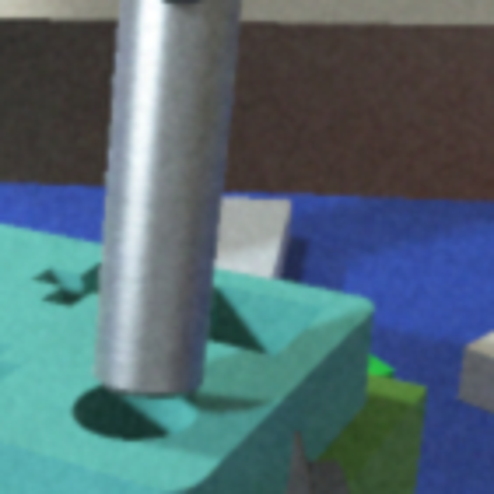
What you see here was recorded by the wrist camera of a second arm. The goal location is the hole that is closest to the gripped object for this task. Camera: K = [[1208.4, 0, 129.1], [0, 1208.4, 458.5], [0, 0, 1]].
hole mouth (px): (135, 408)
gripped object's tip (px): (147, 386)
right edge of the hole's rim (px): (198, 407)
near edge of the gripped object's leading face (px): (149, 398)
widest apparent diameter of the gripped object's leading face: 93 px
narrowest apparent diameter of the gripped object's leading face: 23 px
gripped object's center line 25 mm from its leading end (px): (156, 281)
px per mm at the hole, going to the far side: 2.0
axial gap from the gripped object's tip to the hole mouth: 6.4 mm
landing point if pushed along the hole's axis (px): (148, 410)
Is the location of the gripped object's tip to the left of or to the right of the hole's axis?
right
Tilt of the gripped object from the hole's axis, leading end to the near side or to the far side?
near side
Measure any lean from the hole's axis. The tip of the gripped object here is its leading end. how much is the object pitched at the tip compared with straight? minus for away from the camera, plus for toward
+13°
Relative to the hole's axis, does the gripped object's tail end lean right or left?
right
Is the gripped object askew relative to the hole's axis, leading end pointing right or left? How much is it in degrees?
6 degrees left
